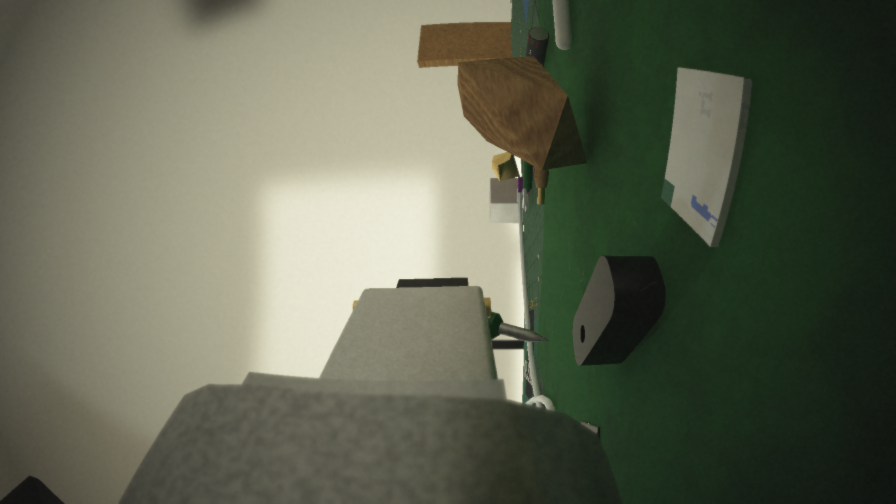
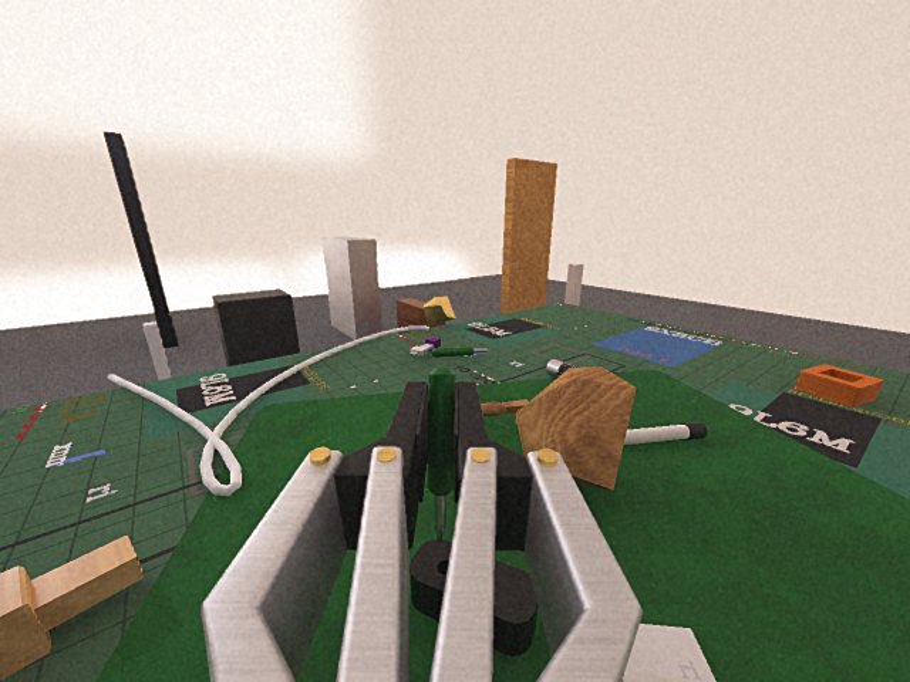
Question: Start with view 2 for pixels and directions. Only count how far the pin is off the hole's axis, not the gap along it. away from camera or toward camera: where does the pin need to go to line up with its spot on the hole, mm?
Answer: away from camera, 1 mm
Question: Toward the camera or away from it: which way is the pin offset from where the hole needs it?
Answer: Toward
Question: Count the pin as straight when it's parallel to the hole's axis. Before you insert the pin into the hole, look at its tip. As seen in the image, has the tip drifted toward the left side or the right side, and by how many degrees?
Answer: The left side, 2 degrees
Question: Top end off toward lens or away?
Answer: away
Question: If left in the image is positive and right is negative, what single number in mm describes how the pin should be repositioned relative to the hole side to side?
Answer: -2 mm
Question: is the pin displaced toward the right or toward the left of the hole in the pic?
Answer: toward the left
